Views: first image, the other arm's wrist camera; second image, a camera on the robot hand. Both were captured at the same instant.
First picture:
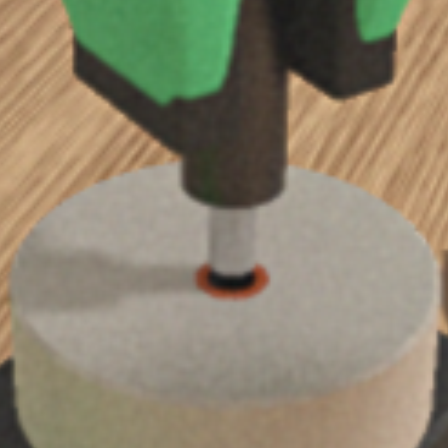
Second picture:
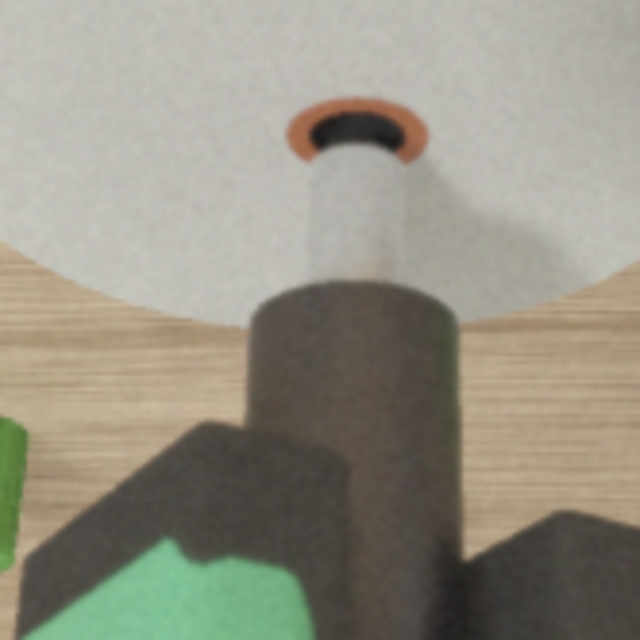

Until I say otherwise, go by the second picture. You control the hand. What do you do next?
It's lined up and straight, so guide it straight in.
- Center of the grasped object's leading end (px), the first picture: (232, 266)
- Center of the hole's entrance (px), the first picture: (231, 278)
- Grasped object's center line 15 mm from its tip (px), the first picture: (233, 148)
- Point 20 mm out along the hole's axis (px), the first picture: (233, 120)
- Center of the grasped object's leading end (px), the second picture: (356, 159)
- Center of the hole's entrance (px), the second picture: (357, 136)
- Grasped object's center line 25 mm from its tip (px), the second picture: (350, 581)
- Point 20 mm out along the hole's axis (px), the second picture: (353, 458)
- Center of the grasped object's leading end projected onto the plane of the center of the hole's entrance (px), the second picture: (356, 136)
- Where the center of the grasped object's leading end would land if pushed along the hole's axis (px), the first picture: (232, 278)
